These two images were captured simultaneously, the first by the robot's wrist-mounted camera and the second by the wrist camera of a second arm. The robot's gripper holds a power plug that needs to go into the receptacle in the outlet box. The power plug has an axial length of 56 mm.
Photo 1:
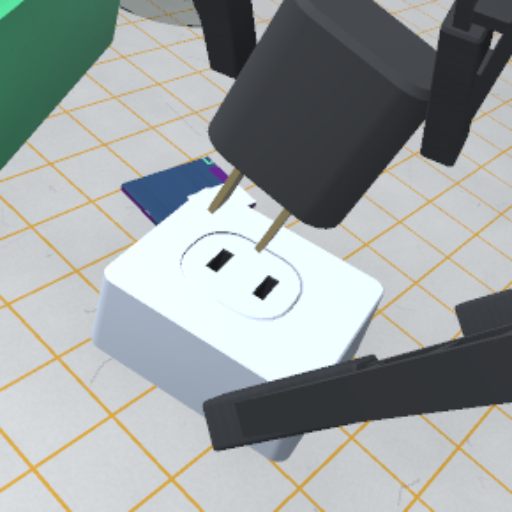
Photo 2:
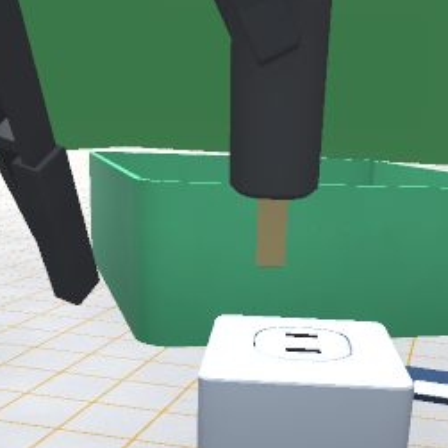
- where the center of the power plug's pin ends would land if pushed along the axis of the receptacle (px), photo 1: (219, 291)
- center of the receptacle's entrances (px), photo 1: (242, 273)
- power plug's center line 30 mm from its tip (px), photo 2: (275, 119)
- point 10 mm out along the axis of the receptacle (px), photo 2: (305, 301)
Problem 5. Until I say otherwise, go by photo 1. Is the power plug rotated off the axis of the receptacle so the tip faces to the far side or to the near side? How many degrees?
far side, 5°
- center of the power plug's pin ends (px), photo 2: (270, 254)
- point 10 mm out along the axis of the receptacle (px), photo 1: (253, 242)
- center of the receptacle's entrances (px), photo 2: (302, 342)
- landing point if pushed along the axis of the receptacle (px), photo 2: (266, 339)
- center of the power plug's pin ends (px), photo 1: (240, 224)
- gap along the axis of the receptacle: 20 mm
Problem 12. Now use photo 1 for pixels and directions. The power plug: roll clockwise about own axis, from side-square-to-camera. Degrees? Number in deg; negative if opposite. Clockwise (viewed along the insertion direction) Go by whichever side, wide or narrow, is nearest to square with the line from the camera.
7
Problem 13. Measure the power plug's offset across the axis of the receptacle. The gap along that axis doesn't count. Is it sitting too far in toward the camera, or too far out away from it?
Too far in toward the camera
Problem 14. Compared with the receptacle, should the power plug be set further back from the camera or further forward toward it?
Further back
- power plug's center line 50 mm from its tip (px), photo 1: (360, 54)
